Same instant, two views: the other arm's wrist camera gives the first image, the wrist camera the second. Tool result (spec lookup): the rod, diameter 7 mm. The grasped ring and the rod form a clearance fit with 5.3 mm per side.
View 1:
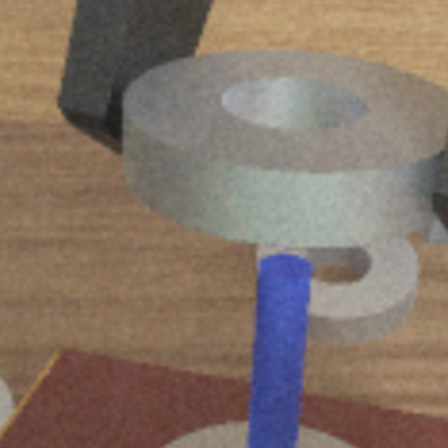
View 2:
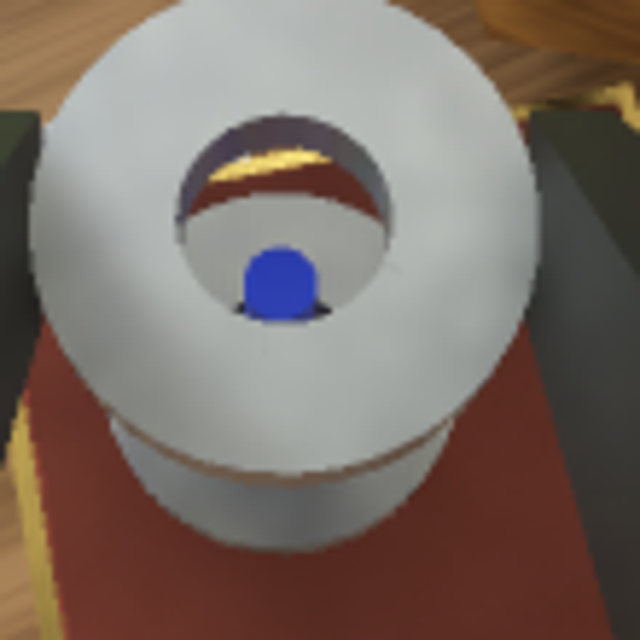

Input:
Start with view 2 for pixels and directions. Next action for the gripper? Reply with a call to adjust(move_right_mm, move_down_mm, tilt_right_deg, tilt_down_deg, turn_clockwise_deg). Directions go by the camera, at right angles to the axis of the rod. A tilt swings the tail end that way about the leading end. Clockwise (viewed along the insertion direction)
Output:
adjust(-0.3, 0.0, 0, 0, 0)
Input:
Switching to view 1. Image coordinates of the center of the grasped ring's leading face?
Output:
(289, 171)
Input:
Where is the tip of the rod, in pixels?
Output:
(285, 266)
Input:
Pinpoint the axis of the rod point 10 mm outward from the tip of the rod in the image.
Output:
(290, 196)
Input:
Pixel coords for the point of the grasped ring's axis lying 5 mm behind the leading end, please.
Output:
(291, 133)
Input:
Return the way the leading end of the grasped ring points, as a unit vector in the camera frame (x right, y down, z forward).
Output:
[-0.04, 0.91, 0.41]
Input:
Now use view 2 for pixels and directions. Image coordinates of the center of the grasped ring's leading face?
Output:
(284, 246)
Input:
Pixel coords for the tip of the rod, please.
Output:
(280, 283)
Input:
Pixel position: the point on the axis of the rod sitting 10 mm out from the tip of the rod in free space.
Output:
(280, 256)
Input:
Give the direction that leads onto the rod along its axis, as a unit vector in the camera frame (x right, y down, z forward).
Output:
[0.00, 0.28, 0.96]
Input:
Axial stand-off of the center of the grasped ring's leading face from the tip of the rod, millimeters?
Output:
13.4 mm
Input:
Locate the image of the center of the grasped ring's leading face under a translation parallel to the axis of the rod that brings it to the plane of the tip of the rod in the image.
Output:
(284, 283)
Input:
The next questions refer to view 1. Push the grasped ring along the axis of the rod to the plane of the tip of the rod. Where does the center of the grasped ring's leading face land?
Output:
(282, 265)
